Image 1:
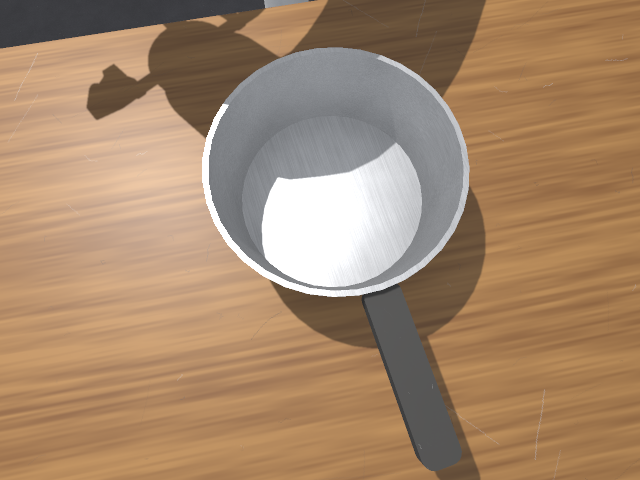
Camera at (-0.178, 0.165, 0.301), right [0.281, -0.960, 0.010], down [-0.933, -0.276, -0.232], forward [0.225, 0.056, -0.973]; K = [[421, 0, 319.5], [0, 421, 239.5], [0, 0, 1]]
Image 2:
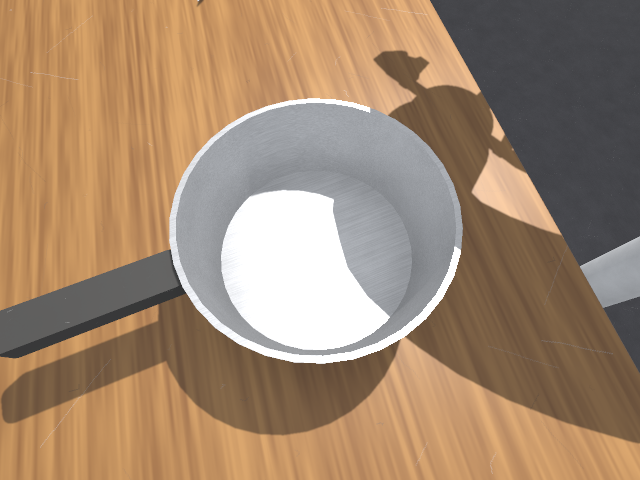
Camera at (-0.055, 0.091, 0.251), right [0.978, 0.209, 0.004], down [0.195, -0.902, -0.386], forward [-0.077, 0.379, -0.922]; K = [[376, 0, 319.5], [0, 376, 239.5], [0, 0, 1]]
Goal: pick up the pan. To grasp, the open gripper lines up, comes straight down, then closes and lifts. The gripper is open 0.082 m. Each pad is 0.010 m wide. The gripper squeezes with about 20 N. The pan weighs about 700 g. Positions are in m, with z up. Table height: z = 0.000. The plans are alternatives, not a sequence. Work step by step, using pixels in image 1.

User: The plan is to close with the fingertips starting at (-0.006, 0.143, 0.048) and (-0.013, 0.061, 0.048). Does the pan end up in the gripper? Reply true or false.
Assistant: Open fingertips: (419, 98) and (538, 138)
Their height above the table: 0.048 m
Way in: a finger hits the pan at (423, 87).
Answer: false

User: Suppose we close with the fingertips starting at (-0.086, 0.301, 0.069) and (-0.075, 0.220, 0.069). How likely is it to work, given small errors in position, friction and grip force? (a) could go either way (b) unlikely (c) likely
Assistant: Open fingertips: (142, 123) and (276, 143)
Their height above the table: 0.069 m
Way in: clear.
Between the pads: nothing. They close 0.003 m short of it.
Answer: b
